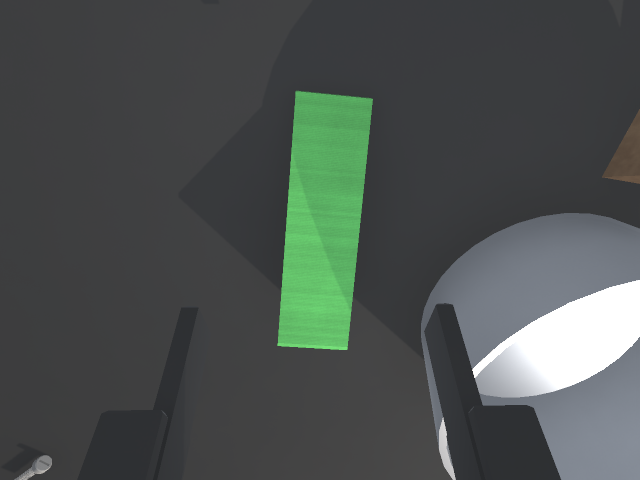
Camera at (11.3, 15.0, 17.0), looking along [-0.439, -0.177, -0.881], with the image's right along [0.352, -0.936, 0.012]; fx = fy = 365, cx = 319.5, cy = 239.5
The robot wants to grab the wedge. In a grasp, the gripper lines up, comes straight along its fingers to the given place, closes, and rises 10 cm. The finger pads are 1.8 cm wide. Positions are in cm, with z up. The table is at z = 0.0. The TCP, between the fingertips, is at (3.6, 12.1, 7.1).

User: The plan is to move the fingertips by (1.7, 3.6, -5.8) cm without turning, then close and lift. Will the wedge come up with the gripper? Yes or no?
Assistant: No

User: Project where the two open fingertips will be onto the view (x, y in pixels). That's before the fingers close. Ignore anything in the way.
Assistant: (167, 182) and (340, 181)

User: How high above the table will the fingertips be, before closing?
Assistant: 1.4 cm

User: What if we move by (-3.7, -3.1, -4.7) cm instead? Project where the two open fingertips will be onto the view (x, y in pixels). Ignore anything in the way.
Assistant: (273, 325) and (421, 323)

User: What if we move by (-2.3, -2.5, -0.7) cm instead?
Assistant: (259, 364) and (450, 362)

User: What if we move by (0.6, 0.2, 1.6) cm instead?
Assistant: (188, 335) and (447, 332)

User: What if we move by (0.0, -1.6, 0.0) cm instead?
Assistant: (250, 329) and (468, 327)

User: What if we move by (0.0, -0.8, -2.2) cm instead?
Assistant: (239, 287) and (431, 285)

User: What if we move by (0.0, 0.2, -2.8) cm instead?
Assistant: (219, 272) and (407, 270)

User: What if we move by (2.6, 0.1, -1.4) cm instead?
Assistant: (230, 236) and (451, 234)
